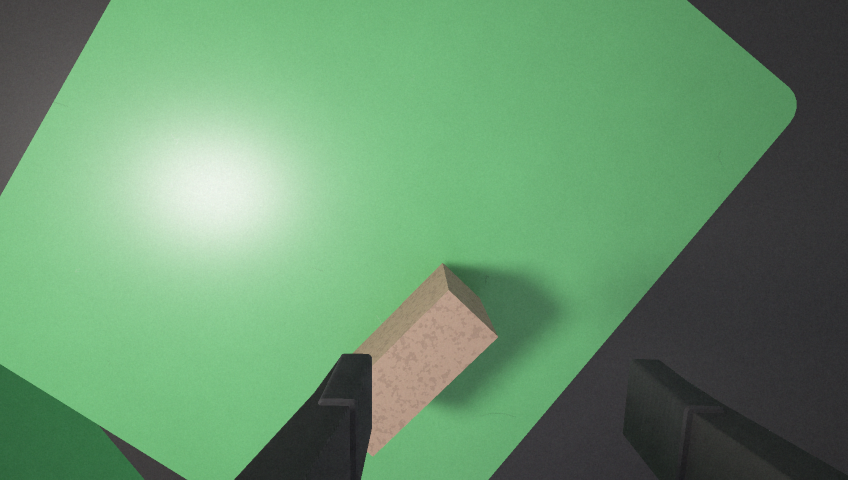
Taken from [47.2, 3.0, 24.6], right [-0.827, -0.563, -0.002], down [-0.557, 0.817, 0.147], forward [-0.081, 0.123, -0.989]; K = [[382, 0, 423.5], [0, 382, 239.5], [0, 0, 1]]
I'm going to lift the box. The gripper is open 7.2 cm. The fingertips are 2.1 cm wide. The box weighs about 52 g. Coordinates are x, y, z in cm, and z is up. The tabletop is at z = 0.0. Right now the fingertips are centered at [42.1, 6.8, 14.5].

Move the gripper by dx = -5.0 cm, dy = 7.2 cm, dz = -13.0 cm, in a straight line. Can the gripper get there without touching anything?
No.
